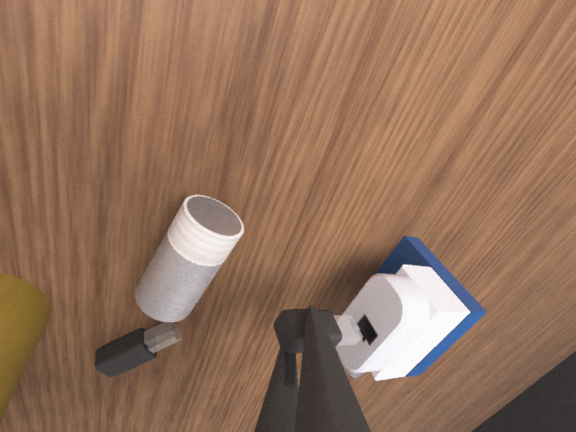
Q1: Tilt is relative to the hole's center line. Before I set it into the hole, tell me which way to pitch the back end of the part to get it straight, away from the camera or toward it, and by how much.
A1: Away from the camera by 2°
